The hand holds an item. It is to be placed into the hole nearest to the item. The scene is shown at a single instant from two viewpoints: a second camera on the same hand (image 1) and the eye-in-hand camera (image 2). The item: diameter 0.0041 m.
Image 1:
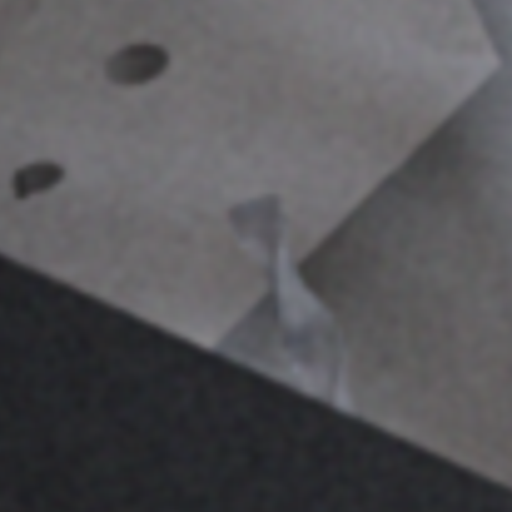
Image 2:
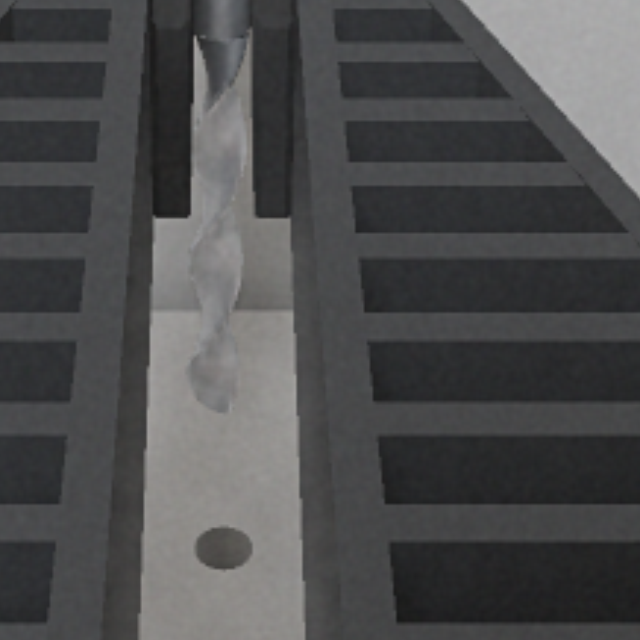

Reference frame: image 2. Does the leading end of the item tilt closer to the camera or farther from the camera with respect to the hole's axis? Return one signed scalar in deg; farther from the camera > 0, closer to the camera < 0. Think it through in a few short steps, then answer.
If it were straight, the item would be seen about 48° from end-on
It's seen about 50° from end-on
Its back end leans 50 - 48 = 2° farther from the camera, so its leading end points closer to the camera
Answer: -2

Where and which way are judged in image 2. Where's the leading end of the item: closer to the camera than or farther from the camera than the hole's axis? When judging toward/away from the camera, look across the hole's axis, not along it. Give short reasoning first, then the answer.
Image 2: leading end at (211, 399), hole at (223, 548)
Image 1: leading end at (252, 205), hole at (136, 65)
Let g be the gap along the axis, d the offset away from image 2's camera, and s the offset to the right in image 2
s ≈ -0.9 mm
In image 2 it looks 11.0 mm out along the axis: 0.7 g + 0.71 d = 11.0
In image 1 it looks 3.5 mm across the axis (right is positive): 0.69 d - 0.73 s = 3.5
Solving: g = 11.5 mm, d = 4.1 mm
Answer: Farther
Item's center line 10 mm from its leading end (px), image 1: (308, 330)
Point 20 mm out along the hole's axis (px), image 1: (243, 313)
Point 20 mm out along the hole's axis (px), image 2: (223, 348)
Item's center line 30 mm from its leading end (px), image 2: (219, 63)
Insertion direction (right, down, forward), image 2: [0.00, 0.85, 0.52]
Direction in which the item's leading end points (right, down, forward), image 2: [-0.02, 0.87, 0.50]
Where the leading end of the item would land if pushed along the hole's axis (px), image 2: (212, 509)
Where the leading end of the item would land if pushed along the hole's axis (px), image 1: (192, 67)
